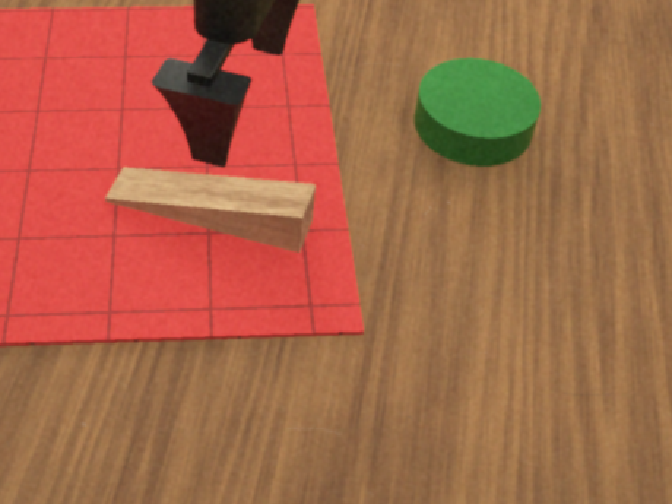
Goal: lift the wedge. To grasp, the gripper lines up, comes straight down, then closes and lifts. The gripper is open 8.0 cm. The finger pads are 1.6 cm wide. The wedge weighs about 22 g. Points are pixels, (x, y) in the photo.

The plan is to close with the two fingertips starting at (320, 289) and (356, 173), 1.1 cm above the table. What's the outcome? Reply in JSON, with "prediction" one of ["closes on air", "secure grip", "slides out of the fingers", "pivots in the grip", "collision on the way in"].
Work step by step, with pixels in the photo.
Way in: clear.
Between the pads: nothing. They close 0.8 cm to the side of it.
Answer: {"prediction": "closes on air"}
